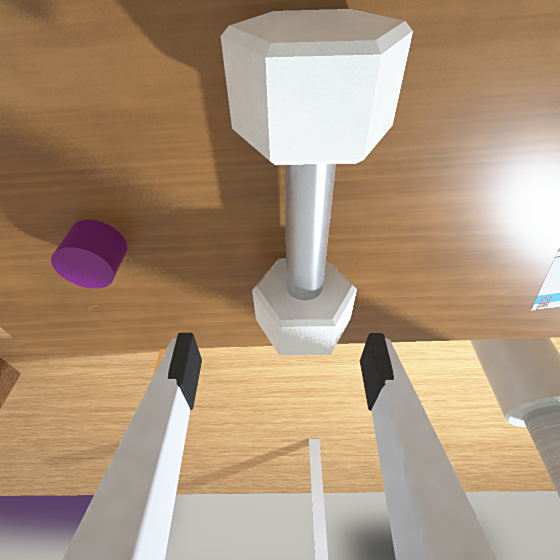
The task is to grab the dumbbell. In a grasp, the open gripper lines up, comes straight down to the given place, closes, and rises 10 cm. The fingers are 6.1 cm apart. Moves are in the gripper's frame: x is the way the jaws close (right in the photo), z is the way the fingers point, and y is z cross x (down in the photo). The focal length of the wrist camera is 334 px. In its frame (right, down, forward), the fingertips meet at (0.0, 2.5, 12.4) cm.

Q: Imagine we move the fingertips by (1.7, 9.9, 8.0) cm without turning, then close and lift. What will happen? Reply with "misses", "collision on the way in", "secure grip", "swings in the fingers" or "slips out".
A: collision on the way in
